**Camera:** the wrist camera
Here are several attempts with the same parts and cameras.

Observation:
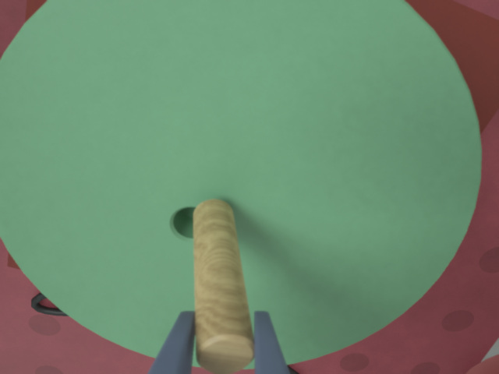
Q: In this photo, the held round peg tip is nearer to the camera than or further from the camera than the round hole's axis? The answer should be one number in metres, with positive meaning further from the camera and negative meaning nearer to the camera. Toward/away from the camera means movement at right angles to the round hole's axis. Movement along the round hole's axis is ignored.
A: -0.0069
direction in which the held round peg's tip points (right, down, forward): [-0.13, -0.51, 0.85]

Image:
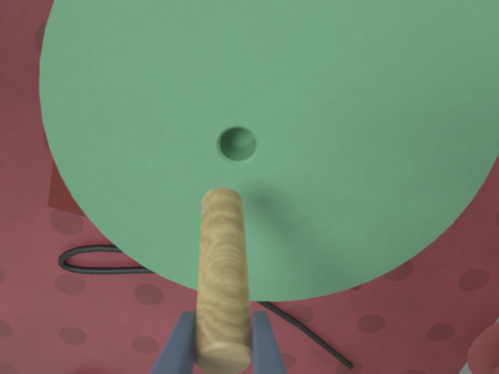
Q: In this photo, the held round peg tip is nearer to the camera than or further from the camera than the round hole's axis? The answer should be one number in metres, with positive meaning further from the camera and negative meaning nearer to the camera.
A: 0.0071
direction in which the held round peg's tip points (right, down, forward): [-0.06, -0.61, 0.79]

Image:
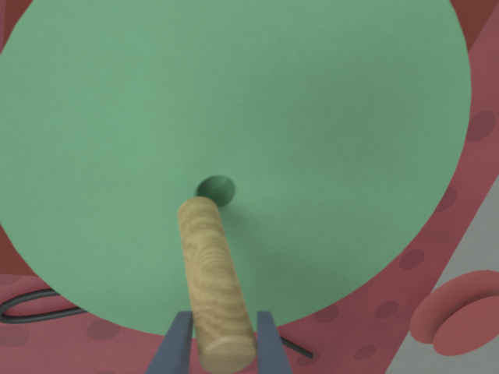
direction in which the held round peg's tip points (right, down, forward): [-0.23, -0.53, 0.81]

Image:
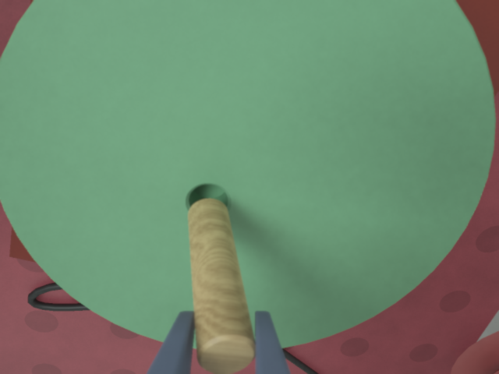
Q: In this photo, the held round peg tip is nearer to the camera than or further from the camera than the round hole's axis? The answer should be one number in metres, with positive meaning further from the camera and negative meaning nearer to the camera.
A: 0.0000
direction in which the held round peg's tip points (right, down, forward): [-0.16, -0.52, 0.84]

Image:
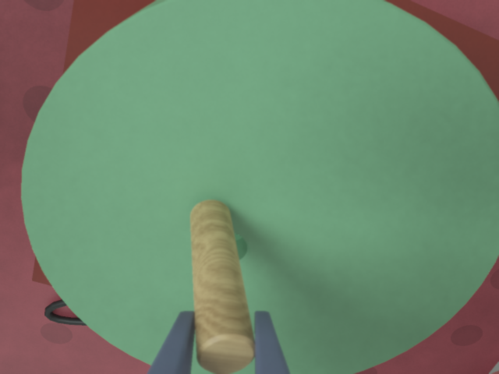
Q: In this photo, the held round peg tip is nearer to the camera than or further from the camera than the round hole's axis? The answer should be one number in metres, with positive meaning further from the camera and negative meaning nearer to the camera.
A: -0.0122
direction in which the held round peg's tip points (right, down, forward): [-0.15, -0.51, 0.85]

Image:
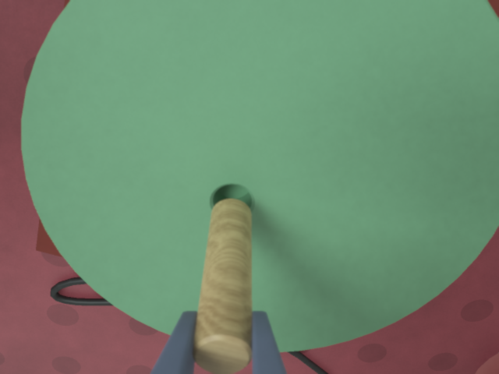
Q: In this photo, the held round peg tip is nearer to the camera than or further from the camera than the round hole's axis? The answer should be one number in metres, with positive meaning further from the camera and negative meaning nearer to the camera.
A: 0.0000
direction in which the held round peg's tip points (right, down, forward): [0.00, -0.52, 0.86]
